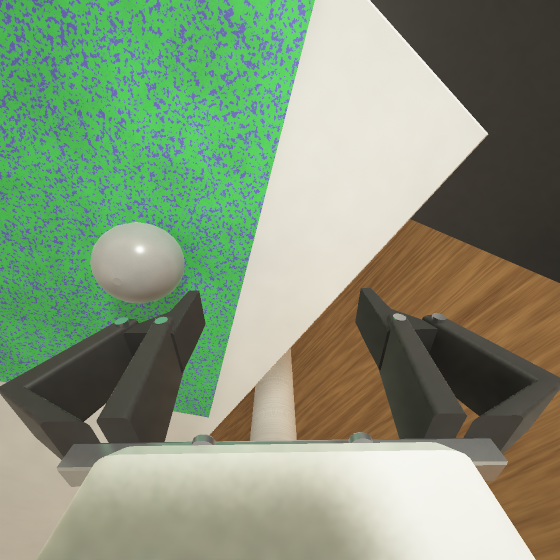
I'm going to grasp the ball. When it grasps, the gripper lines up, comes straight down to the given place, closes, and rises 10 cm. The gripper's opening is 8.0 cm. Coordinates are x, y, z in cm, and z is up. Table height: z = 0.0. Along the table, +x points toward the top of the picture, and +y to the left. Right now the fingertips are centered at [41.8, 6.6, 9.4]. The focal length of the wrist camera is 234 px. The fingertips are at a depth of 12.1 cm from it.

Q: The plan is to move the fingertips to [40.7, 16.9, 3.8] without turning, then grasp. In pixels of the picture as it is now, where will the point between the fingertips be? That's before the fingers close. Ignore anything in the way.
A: [141, 278]

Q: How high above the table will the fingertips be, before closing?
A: 3.8 cm

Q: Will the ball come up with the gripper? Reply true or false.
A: true

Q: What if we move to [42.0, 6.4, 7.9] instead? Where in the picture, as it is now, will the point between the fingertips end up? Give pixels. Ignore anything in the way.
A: [284, 288]

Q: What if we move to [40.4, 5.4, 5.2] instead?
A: [296, 290]

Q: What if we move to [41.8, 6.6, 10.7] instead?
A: [280, 322]

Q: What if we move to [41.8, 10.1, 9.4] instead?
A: [213, 307]
